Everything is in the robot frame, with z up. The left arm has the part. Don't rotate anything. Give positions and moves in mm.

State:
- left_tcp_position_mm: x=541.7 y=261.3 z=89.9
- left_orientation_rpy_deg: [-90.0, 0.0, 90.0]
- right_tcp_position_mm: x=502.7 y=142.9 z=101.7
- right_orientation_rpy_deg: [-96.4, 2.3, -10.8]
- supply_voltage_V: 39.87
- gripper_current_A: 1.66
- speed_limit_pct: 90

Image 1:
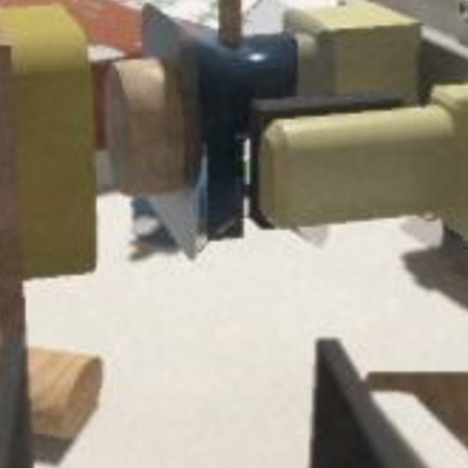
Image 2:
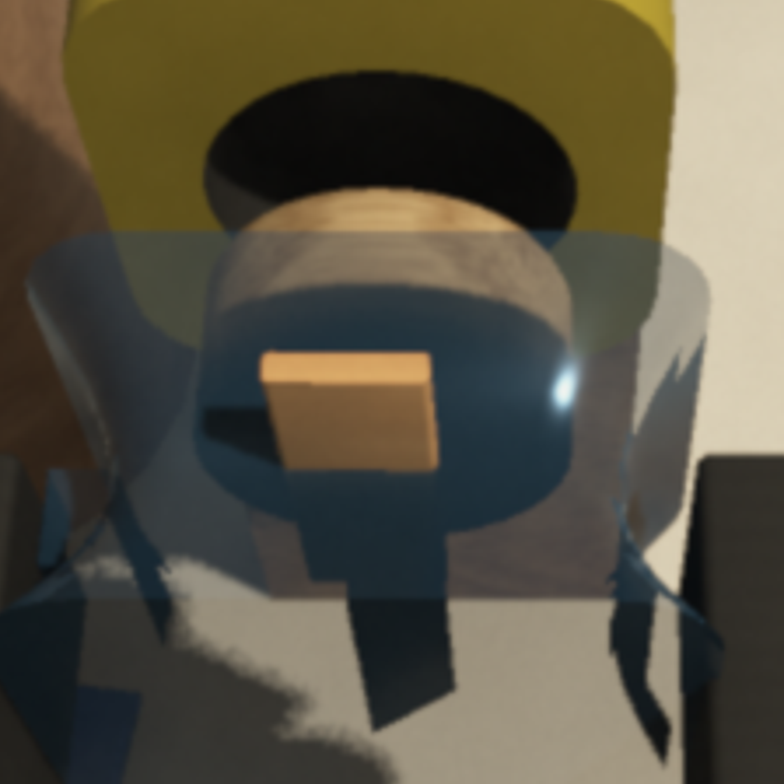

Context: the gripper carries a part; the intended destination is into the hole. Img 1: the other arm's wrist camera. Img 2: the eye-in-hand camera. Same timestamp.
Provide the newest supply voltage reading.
39.87 V
